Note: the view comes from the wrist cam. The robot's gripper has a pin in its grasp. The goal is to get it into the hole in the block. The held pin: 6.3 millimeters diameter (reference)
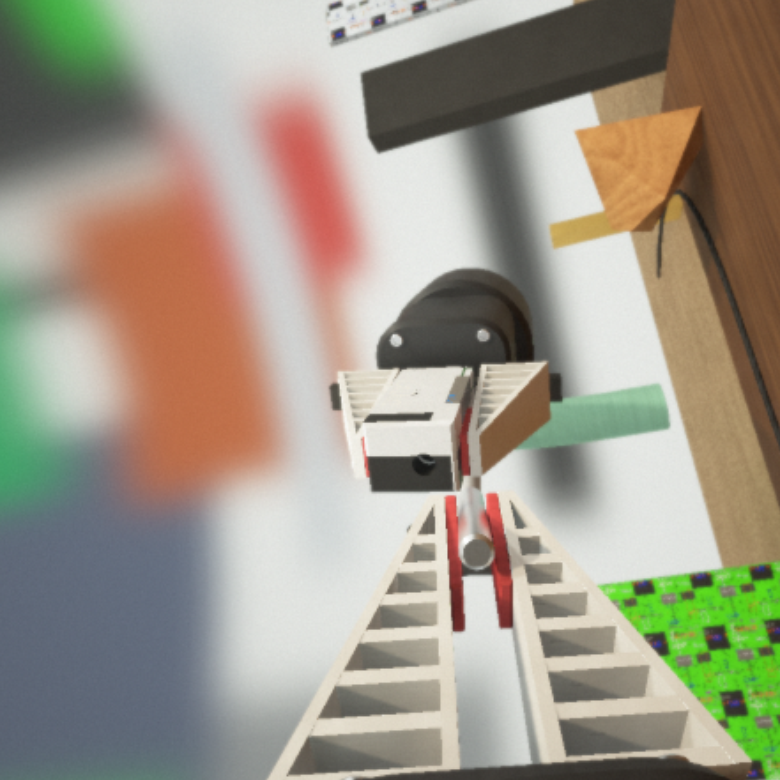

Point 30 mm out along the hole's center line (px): [401, 520]
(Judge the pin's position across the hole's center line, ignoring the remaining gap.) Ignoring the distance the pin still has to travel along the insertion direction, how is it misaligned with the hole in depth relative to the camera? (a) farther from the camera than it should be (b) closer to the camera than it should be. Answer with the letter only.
b
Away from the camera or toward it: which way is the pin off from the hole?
toward
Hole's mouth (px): [424, 464]
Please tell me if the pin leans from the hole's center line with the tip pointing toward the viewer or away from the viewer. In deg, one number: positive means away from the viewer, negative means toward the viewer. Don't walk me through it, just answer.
18
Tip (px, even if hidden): [470, 499]
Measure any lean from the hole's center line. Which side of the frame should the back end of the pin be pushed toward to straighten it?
Left
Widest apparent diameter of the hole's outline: 24 px
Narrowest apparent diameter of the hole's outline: 22 px
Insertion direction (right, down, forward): [0.14, -0.25, 0.96]
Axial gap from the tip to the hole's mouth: 20.3 mm
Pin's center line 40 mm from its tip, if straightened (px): [448, 606]
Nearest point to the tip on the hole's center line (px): [409, 499]
